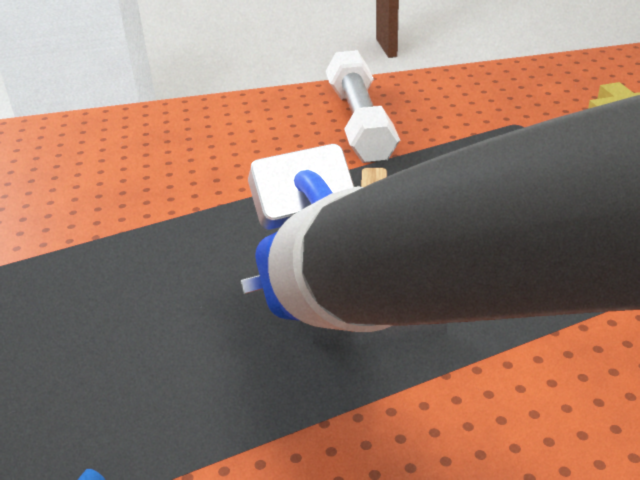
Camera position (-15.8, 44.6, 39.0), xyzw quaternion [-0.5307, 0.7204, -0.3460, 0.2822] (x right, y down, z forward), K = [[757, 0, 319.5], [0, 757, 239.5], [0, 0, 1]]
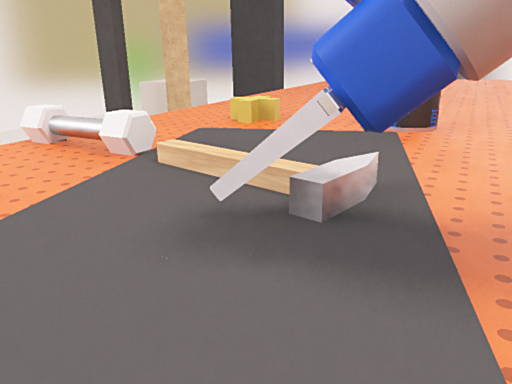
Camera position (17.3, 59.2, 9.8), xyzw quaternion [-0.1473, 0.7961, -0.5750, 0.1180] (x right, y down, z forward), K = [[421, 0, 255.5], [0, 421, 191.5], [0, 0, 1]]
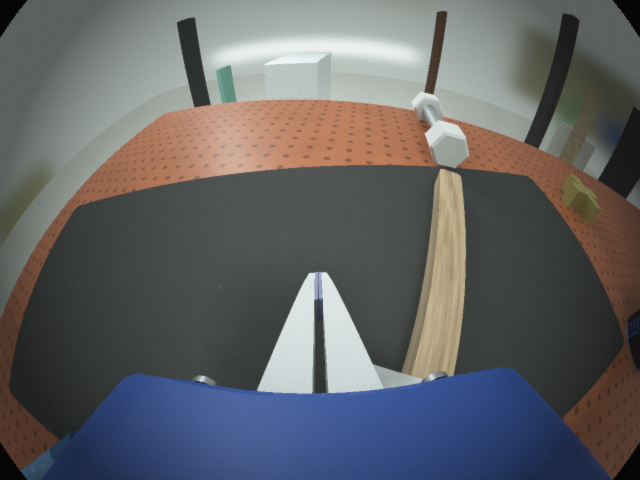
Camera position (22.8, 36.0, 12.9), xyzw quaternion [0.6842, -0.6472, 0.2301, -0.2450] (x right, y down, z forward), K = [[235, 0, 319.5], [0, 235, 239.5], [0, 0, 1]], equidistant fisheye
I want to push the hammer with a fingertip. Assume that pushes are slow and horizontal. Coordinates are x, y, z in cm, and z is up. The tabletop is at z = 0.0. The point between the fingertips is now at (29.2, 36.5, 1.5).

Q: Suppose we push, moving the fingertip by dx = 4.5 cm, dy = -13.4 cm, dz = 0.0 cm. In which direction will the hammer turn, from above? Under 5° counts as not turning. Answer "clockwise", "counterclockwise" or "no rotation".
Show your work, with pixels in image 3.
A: The push goes from (318, 281) to (491, 232).
In image 3, it goes mostly right.
The center of mass is at (420, 384).
The push's line passes above the center of mass.
Pushing right, above the center of mass, turns it clockwise.
Answer: clockwise

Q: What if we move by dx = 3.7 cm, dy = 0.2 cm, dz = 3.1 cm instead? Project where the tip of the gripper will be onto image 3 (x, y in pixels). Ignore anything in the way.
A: (318, 193)

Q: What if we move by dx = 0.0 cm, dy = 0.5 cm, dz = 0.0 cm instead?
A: (308, 281)

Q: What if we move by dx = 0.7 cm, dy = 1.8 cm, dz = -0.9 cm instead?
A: (289, 277)

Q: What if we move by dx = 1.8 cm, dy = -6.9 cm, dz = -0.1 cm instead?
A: (428, 260)
